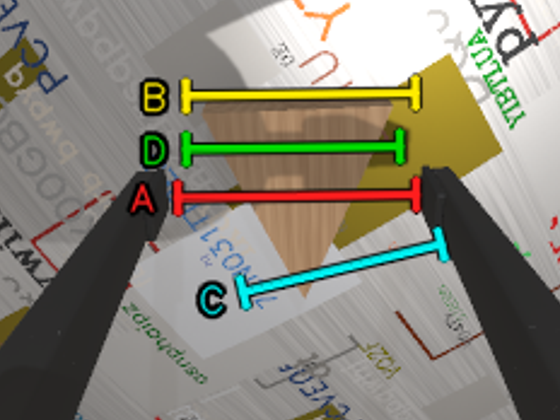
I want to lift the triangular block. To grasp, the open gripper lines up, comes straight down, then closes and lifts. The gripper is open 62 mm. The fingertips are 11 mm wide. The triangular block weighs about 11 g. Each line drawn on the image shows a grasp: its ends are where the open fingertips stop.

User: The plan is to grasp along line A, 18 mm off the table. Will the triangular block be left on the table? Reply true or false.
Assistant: true
